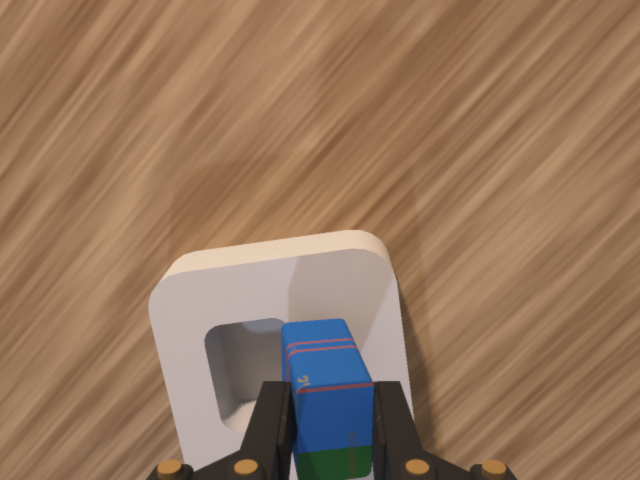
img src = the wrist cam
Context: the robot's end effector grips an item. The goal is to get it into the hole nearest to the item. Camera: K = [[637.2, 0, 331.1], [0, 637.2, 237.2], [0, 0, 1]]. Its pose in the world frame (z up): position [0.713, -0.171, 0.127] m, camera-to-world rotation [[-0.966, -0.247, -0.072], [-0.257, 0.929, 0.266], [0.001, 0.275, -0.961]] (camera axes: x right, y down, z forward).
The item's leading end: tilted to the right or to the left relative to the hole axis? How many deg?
Left, 11 degrees
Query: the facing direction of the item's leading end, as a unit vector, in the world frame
[0.19, -0.01, -0.98]
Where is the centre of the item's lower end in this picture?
(313, 364)
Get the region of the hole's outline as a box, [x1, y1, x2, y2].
[200, 315, 308, 434]
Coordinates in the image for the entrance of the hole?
(255, 376)
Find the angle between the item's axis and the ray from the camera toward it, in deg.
32 degrees
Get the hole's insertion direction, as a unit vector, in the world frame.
[0.00, 0.00, -1.00]
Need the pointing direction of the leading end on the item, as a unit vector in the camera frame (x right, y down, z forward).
[-0.18, -0.33, 0.93]
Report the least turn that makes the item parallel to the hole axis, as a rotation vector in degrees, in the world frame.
[0, 11, 0]
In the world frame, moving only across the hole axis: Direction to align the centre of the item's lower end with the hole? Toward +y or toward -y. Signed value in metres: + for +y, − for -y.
+0.011
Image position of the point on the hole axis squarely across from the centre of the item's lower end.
(253, 383)
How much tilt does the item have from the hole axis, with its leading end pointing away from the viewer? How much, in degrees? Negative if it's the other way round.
-2
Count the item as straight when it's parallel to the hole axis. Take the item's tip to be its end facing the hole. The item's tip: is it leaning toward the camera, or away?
toward
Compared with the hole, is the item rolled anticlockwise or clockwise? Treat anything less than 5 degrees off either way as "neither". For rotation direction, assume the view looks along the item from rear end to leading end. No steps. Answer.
Clockwise
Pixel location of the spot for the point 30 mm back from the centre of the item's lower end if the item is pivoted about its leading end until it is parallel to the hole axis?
(310, 418)
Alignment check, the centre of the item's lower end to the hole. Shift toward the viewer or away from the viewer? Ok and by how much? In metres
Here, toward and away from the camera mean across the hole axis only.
Away, 0.009 m
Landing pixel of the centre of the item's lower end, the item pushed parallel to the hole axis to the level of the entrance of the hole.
(314, 357)
